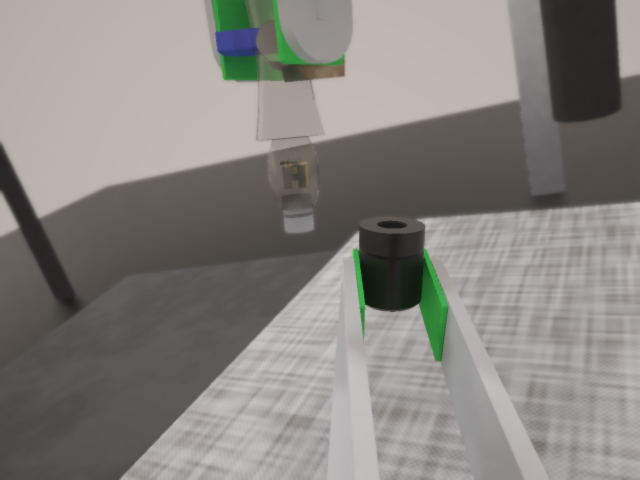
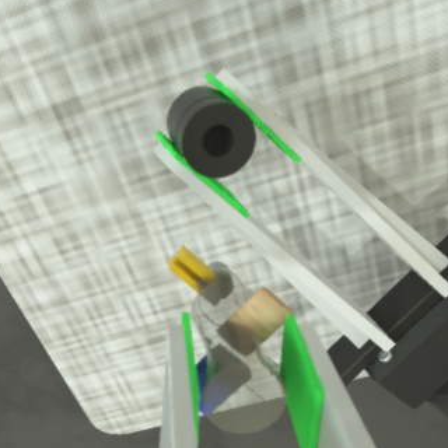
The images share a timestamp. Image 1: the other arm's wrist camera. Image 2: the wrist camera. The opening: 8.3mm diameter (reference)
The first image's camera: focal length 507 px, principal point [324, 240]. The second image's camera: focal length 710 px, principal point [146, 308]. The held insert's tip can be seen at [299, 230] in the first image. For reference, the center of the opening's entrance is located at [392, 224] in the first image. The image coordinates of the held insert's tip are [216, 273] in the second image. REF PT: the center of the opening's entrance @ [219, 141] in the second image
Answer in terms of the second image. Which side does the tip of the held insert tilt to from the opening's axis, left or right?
Right

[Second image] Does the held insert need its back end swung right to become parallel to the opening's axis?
Yes

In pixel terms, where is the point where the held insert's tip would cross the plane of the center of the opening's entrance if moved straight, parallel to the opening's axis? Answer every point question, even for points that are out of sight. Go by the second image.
[212, 266]

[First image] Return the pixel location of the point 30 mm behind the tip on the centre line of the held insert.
[287, 106]

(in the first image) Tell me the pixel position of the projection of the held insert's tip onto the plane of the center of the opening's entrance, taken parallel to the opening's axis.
[300, 248]

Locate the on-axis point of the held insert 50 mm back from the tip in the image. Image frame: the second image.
[238, 372]

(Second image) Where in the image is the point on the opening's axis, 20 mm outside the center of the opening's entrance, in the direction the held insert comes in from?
[239, 162]

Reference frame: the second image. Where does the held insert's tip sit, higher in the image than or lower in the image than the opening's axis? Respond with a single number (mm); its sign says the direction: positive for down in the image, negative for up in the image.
34.6

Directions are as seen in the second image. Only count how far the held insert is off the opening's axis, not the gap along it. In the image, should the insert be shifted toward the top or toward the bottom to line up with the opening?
Toward the top

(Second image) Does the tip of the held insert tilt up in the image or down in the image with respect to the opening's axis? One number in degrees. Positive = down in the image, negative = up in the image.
0.0
